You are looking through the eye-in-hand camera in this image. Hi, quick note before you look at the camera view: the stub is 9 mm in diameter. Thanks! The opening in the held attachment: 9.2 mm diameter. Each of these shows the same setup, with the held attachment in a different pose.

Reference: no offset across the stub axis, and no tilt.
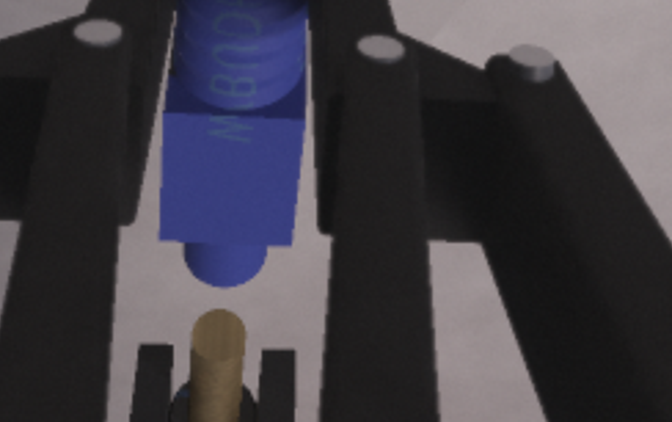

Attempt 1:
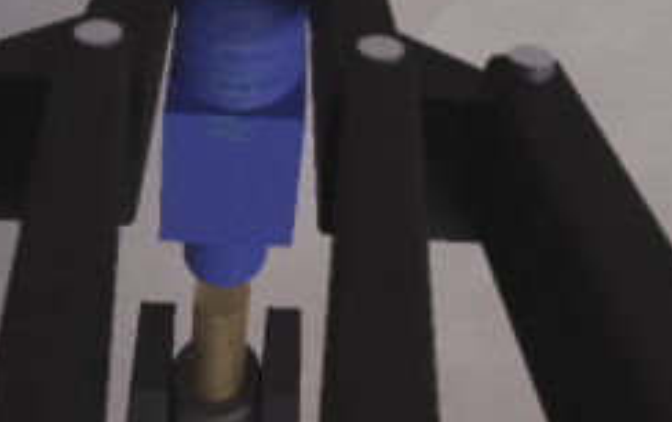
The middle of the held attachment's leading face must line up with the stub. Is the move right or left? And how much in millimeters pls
0.0 mm

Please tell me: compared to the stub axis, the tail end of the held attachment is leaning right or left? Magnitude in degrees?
right, 0.1°

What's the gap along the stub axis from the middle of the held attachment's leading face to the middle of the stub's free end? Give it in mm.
10.2 mm

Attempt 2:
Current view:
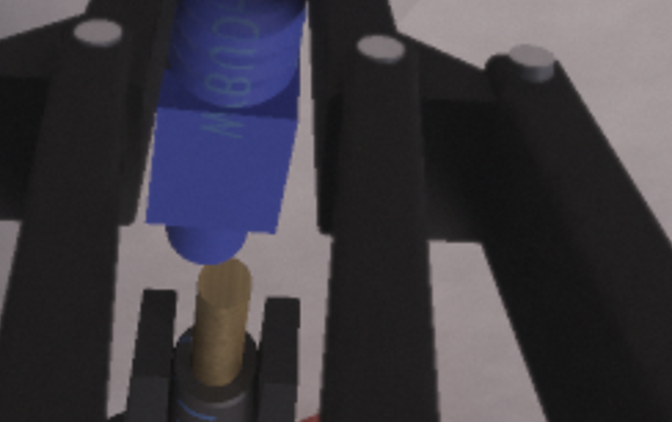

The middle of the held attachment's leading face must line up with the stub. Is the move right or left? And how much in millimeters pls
right, 3.9 mm

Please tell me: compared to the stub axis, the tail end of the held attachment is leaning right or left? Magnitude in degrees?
right, 1.7°

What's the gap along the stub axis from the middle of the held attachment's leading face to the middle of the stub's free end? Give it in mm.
14.1 mm

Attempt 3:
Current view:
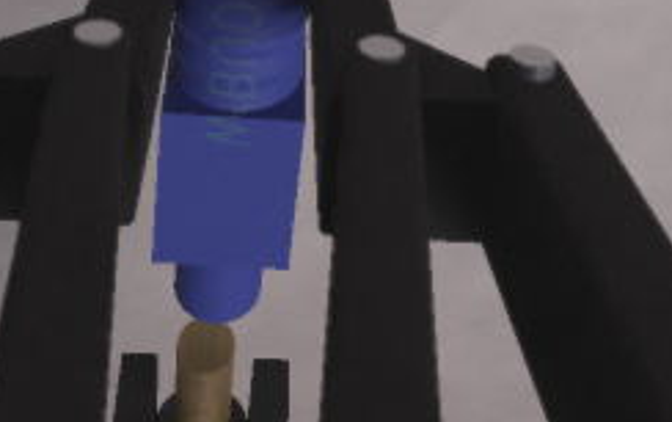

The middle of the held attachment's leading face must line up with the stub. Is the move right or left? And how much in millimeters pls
left, 1.1 mm

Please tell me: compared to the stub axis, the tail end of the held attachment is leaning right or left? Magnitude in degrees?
right, 0.8°

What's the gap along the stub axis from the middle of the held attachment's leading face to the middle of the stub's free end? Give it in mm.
10.8 mm

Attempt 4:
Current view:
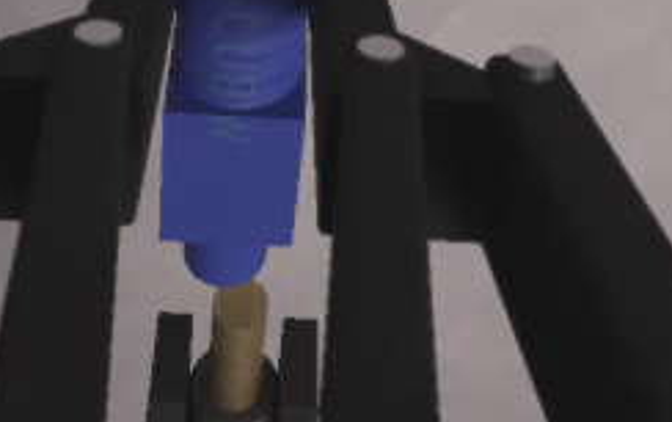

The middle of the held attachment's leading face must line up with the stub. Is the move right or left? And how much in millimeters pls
right, 3.1 mm

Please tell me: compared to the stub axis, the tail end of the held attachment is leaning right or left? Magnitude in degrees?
0.0°

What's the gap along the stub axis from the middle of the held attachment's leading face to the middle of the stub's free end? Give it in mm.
13.1 mm

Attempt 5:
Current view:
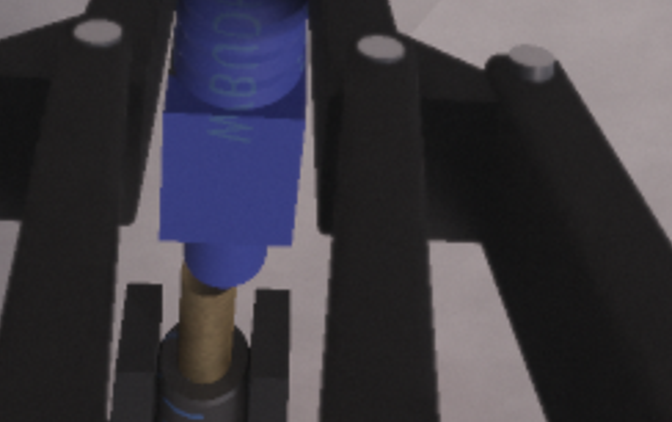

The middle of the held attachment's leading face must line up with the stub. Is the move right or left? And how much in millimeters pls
left, 2.2 mm

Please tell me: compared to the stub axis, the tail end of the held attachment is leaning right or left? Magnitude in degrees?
0.0°

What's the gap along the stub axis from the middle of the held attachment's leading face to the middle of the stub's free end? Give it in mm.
4.1 mm

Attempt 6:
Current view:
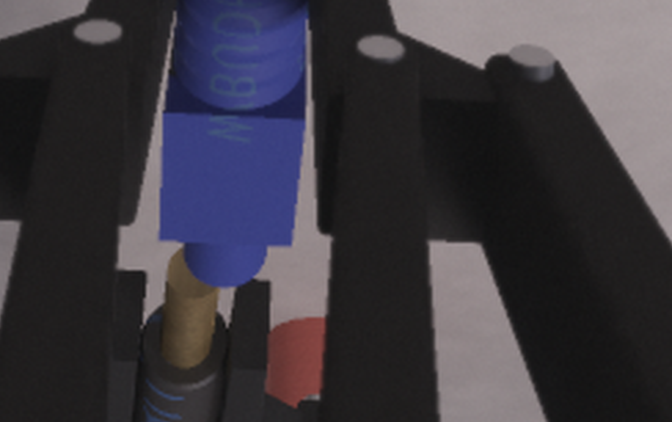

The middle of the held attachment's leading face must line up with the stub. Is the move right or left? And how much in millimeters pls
left, 4.2 mm

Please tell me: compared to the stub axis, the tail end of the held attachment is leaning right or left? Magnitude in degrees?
left, 3.1°

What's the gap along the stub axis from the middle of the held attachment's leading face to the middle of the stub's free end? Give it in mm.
10.7 mm

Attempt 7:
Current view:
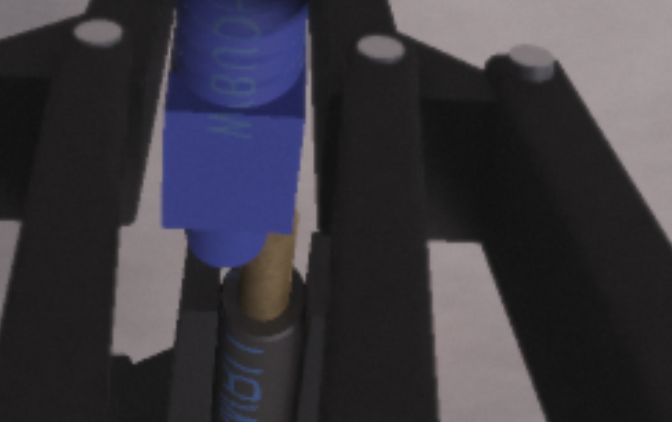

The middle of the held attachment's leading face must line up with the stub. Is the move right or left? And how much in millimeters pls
right, 7.1 mm

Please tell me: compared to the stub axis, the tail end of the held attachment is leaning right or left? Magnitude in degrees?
0.0°

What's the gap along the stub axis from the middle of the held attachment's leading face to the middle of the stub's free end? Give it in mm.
4.6 mm
